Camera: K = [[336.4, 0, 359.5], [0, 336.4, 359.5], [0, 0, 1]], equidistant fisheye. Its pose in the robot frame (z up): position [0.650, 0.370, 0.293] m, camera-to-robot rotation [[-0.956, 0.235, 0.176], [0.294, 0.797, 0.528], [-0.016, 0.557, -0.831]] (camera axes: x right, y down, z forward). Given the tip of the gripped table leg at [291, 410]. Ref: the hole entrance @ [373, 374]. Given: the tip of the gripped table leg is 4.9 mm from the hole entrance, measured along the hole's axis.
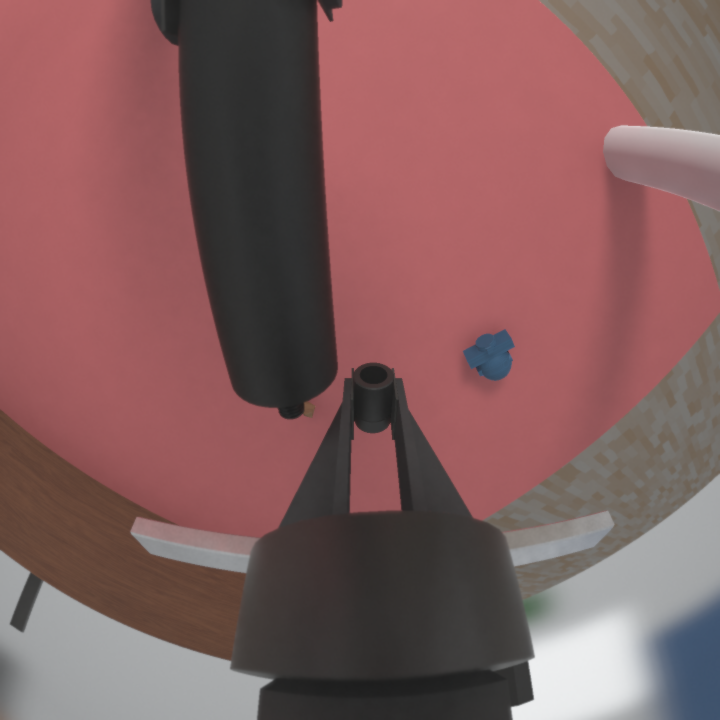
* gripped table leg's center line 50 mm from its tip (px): [263, 241]
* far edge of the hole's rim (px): [371, 365]
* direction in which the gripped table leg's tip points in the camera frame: [0.01, 0.80, 0.60]
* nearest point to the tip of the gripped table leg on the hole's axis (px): [373, 363]
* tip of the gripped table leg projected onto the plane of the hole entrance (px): [294, 421]
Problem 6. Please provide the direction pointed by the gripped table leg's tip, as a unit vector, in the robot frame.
[0.28, 0.96, -0.05]
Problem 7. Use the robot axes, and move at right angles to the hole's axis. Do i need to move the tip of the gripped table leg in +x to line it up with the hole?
no
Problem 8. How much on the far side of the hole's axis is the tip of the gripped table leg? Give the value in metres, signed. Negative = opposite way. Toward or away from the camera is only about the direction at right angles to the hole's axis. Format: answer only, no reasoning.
-0.0184
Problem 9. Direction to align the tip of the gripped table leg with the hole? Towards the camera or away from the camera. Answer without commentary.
away
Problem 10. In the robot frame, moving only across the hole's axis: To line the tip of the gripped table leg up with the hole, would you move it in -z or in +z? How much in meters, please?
-z, 0.0215 m
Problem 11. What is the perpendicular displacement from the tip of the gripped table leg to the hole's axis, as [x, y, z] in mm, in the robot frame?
[-23.8, 5.1, -21.5]
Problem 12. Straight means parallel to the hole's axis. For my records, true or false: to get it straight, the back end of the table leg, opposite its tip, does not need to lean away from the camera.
True
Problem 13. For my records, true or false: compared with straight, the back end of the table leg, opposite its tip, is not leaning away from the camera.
False
